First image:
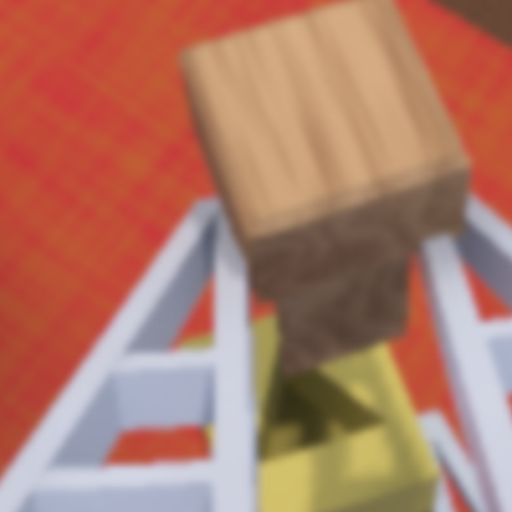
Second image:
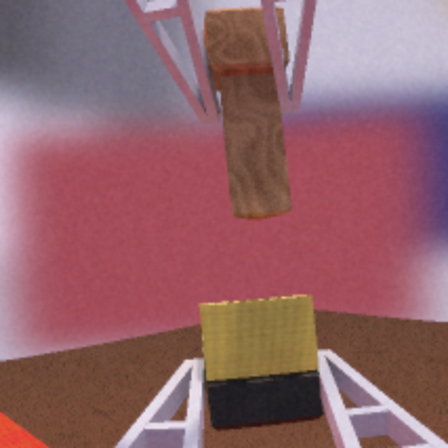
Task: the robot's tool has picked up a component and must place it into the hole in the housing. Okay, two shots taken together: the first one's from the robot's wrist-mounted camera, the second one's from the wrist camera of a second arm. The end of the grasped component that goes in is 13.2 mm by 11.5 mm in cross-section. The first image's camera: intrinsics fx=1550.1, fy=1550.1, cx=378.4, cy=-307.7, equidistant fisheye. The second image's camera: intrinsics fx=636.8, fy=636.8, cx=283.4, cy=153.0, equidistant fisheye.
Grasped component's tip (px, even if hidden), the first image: [333, 327]
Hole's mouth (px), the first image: [305, 409]
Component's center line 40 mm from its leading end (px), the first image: [322, 143]
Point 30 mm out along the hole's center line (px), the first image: [297, 300]
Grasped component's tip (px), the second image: [260, 217]
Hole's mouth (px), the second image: [251, 300]
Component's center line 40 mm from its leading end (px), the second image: [243, 47]
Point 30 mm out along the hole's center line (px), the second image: [239, 165]
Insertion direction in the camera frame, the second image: [0.09, 0.97, -0.21]
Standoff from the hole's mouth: 18.1 mm
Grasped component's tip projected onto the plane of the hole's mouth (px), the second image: [267, 298]
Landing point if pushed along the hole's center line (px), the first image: [335, 390]
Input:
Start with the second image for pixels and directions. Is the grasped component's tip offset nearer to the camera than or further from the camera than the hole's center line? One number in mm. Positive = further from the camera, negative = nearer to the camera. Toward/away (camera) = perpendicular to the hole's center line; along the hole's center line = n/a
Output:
1.5
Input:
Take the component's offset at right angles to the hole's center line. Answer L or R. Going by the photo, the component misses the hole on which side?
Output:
R
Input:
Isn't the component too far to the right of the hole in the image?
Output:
Yes
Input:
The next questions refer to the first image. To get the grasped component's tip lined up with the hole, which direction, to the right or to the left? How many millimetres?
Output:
Left, 3.4 mm
